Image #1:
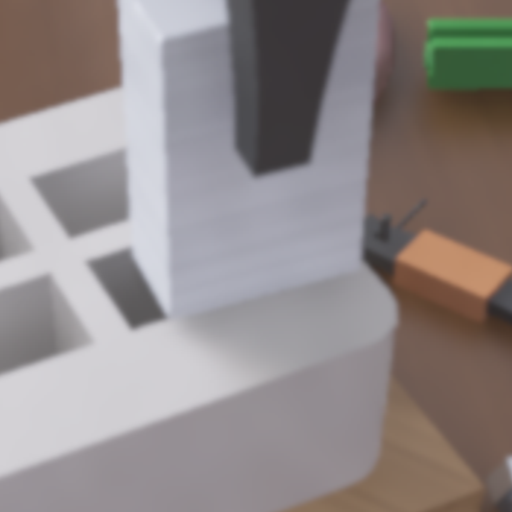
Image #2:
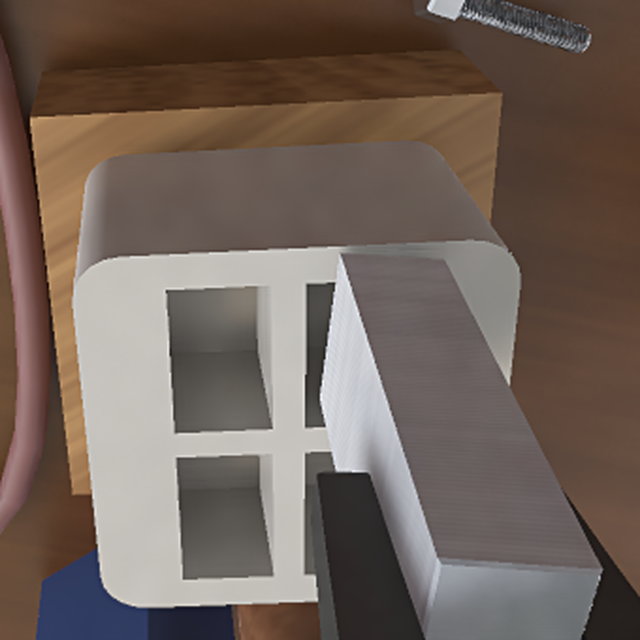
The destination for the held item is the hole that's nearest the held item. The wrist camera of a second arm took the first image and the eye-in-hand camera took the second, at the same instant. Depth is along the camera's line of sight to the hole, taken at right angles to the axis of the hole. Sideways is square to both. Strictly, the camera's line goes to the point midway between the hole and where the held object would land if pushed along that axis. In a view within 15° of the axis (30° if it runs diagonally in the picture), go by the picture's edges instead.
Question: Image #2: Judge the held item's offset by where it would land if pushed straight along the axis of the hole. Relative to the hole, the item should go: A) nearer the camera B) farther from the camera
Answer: B
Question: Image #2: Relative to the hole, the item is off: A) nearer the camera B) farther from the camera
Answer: A
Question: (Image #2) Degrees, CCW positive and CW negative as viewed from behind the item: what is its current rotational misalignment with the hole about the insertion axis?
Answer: -5.4°
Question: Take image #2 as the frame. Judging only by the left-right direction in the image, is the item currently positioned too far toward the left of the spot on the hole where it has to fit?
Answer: No
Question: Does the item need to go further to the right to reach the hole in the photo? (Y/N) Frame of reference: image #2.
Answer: N
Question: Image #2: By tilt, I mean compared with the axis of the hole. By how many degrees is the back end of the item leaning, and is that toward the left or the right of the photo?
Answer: 2.2°, toward the left.
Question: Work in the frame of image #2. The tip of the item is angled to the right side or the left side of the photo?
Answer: It is angled to the right side.
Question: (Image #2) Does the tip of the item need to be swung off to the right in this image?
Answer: No.
